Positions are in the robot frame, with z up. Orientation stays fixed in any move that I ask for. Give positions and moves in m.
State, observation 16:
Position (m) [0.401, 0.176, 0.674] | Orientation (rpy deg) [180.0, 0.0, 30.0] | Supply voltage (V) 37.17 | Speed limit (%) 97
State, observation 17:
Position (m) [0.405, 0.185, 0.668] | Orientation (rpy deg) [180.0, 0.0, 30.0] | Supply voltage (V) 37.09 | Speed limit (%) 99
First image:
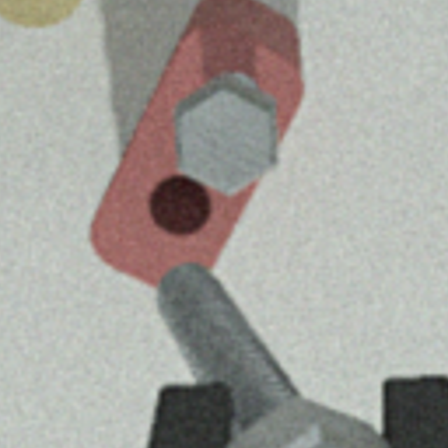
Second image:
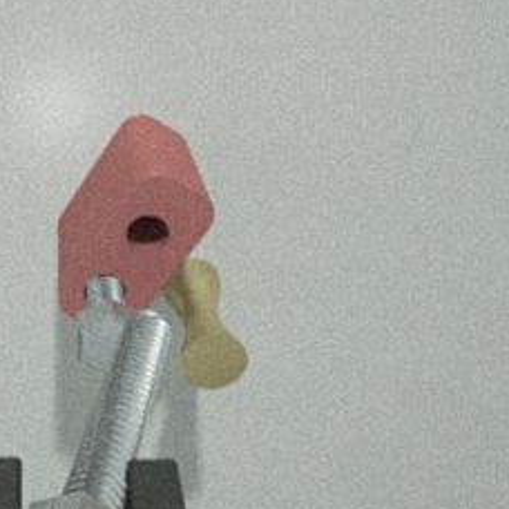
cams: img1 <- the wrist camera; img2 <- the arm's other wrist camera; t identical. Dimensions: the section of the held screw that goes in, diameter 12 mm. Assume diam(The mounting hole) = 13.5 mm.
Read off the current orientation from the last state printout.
[180.0, 0.0, 30.0]
